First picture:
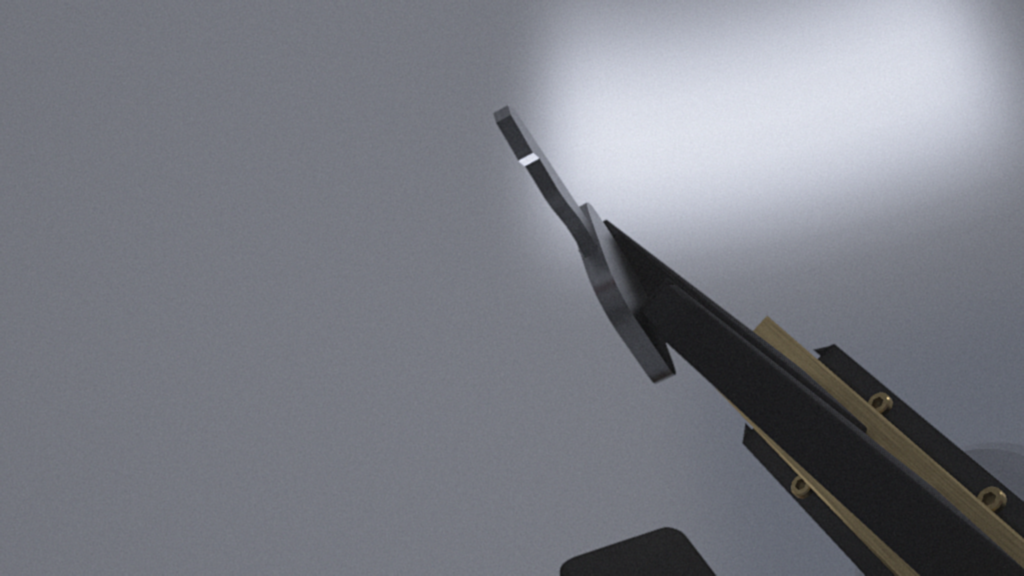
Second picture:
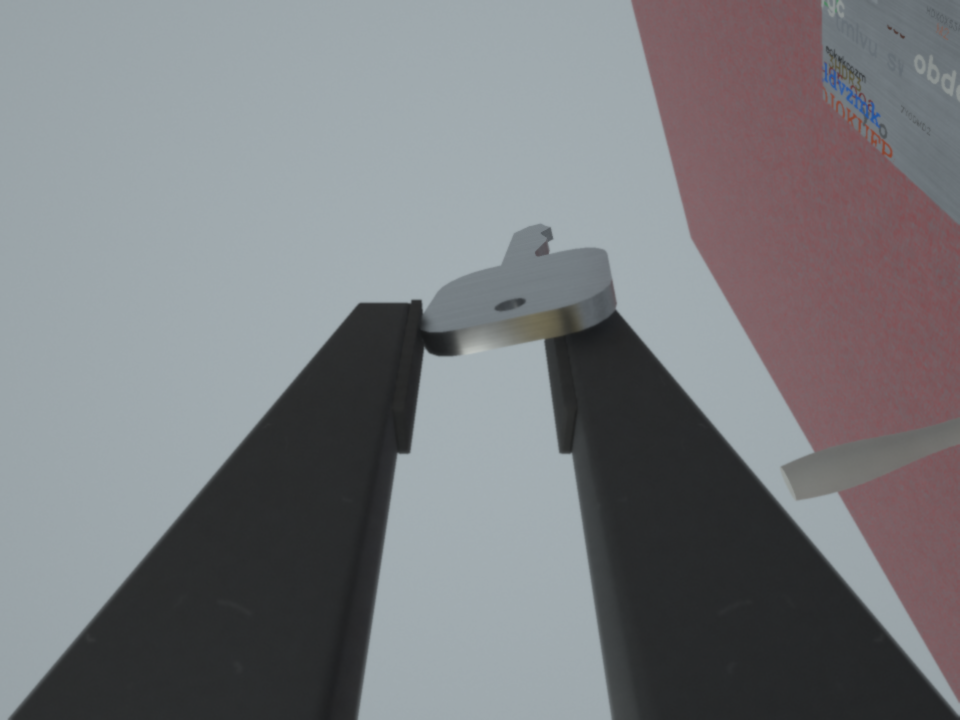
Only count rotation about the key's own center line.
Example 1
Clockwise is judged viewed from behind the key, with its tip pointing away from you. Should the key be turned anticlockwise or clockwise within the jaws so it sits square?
Clockwise
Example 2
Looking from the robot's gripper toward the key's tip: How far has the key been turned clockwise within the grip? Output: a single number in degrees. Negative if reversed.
-15.6
